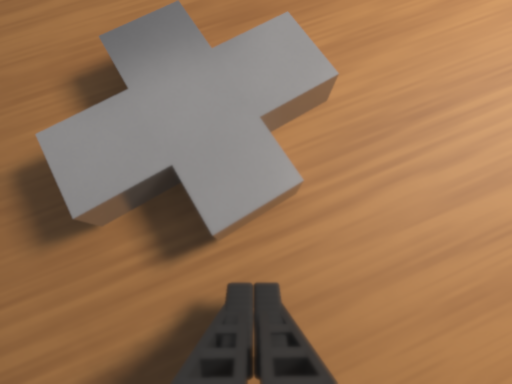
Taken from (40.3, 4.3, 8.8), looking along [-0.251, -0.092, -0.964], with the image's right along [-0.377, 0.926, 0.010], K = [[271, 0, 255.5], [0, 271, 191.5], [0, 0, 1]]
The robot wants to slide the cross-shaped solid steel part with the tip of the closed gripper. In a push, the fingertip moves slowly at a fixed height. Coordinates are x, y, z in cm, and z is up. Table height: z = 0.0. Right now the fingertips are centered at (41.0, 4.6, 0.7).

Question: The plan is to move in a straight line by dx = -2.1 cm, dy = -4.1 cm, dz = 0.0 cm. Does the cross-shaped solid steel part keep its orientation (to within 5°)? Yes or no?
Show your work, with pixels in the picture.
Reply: The push goes from (253, 296) to (157, 175).
In the picture, it goes mostly up.
The center of mass is at (197, 115).
The push's line passes left of the center of mass.
Pushing up, left of the center of mass, turns it clockwise.
Answer: No

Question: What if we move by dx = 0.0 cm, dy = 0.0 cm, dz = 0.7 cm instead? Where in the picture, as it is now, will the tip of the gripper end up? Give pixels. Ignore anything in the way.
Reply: (253, 299)

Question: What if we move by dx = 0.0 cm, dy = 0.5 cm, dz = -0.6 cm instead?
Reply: (267, 301)
